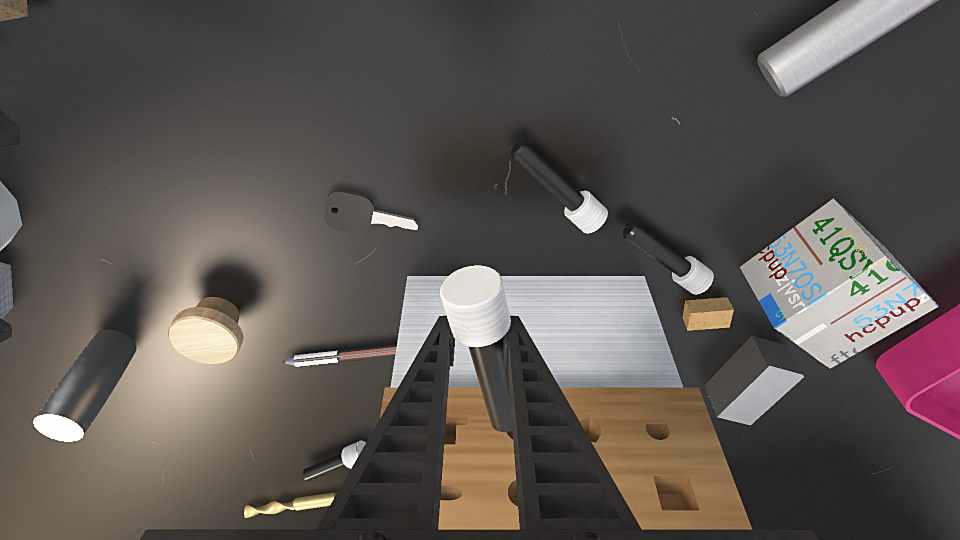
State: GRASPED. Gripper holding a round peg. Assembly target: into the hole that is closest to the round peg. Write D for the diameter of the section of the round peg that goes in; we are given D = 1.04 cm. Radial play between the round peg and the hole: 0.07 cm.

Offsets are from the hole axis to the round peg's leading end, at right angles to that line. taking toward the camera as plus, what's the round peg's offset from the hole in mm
-2 mm

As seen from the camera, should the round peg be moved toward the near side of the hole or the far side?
near

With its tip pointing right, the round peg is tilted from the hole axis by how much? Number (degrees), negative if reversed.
11

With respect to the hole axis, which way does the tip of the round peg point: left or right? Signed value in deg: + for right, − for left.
11

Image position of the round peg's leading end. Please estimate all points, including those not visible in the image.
(506, 421)

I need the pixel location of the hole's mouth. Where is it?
(523, 492)

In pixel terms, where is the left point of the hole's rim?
(507, 491)

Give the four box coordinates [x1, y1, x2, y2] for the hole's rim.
[507, 478, 539, 507]

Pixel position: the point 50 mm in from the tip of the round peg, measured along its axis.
(478, 314)

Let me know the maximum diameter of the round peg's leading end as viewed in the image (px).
23 px

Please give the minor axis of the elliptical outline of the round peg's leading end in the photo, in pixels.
19 px

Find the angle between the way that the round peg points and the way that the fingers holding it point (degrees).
77°

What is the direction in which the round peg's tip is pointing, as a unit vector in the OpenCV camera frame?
[0.18, 0.76, 0.62]

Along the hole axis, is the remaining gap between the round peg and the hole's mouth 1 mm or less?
no

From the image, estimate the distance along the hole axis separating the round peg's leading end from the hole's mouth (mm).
41 mm

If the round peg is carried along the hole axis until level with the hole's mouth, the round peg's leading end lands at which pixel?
(502, 486)

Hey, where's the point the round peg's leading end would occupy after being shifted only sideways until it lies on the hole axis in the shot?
(529, 428)
